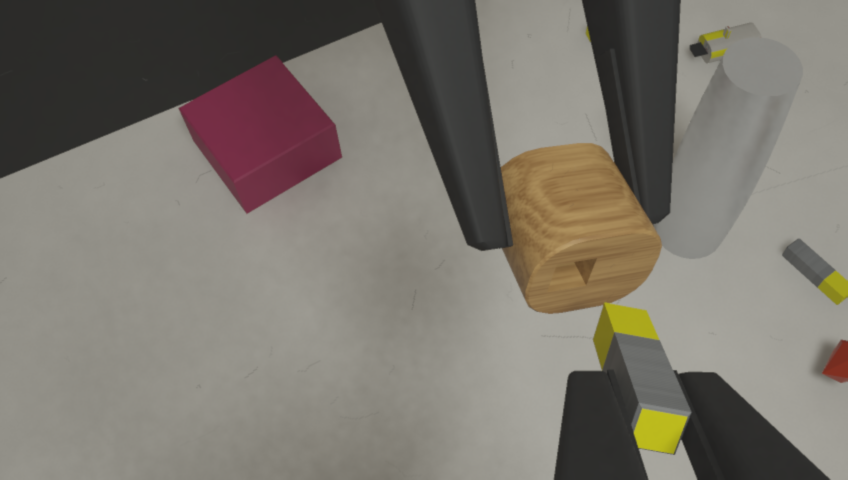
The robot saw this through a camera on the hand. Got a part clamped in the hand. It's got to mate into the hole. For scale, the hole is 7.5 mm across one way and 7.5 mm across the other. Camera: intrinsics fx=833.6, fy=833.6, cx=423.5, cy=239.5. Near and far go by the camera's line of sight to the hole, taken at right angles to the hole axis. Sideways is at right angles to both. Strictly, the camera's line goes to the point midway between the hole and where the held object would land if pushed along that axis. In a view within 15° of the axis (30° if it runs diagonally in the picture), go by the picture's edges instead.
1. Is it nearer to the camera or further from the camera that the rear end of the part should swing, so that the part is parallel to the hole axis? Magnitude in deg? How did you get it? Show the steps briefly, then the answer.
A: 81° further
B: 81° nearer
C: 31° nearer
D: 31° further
If it were straight, the part would be seen about 62° from end-on
It's seen about 31° from end-on
Its rear end leans 62 - 31 = 31° nearer to the camera, so its tip points further from the camera
=> D
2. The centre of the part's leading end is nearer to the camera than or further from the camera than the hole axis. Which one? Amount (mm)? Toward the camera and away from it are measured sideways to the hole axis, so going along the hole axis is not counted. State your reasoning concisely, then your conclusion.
Tip at [618, 323], hole at [571, 275]
Gap along the axis ≈ 11.1 mm
Pushed straight in, it lands at [592, 272]
Its miss has a component of 6.5 px further from the camera
Scale that way ≈ 3.04 px/mm
Offset = 6.5 / 3.04 = 2.1 mm
=> further, 2.1 mm
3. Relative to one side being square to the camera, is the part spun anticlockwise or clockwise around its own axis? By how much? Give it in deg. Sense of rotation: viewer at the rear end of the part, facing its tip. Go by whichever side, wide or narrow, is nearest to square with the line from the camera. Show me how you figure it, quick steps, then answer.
Across its tip, its midline runs from [600, 320] to [636, 326]
Square to the camera, that would run from [600, 329] to [636, 317]
So it's rolled about 33° clockwise
=> clockwise, 33°
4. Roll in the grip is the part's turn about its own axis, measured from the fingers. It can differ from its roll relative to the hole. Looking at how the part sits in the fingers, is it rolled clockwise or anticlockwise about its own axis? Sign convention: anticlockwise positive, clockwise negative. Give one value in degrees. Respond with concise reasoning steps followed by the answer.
Across its tip, its midline runs from [600, 320] to [636, 326]
Square in the fingers, that would run from [600, 323] to [637, 323]
So it's rolled about 11° clockwise
=> -11
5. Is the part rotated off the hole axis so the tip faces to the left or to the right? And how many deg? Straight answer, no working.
right, 4°
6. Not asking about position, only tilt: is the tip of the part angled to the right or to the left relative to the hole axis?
right
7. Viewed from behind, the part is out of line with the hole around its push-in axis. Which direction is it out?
Clockwise
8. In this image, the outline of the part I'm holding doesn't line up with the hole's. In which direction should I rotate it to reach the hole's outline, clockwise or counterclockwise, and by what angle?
Counterclockwise, 8°.
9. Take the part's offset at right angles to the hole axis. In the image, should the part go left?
Yes
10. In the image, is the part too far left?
No
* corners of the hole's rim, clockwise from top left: [556, 264], [597, 258], [586, 285], [547, 292]
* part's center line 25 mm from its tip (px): [650, 411]
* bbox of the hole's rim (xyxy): [547, 258, 597, 292]
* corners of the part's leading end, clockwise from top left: [605, 303], [642, 310], [631, 342], [595, 336]
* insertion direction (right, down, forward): [-0.28, -0.74, 0.62]
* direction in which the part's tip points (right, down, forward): [0.04, -0.40, 0.92]
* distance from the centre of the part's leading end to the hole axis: 3.9 mm
